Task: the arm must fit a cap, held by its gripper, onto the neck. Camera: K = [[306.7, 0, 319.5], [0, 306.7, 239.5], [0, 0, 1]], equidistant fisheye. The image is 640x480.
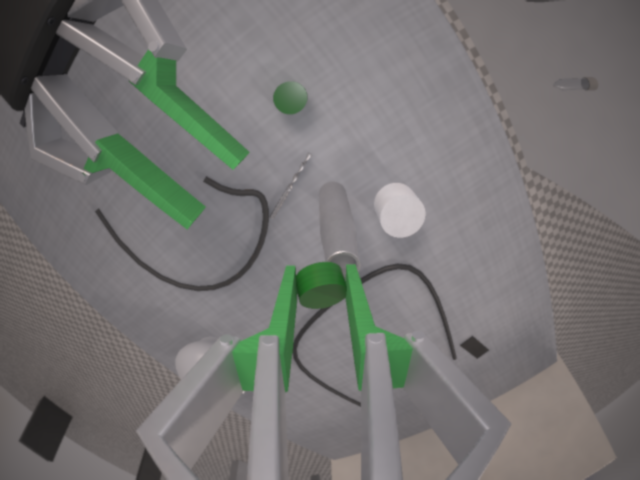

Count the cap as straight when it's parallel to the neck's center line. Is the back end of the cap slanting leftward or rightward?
It slants rightward.
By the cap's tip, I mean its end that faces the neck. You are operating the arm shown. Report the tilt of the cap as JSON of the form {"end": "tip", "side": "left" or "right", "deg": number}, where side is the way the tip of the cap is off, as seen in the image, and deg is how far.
{"end": "tip", "side": "left", "deg": 9}
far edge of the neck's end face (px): (343, 280)
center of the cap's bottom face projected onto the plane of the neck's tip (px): (318, 267)
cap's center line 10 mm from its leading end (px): (322, 291)
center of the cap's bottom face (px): (318, 275)
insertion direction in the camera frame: [-0.02, -0.49, 0.87]
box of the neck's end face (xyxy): [325, 251, 360, 280]
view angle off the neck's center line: 35°
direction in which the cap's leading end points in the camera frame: [-0.20, -0.77, 0.61]
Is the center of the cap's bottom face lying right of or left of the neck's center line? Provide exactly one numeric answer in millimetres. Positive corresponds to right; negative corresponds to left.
-13
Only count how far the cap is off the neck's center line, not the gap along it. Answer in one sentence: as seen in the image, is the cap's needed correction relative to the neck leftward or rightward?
Its needed correction is rightward.
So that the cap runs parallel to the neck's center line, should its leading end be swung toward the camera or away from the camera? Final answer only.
away
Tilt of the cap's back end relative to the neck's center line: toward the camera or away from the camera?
away
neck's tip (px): (342, 266)
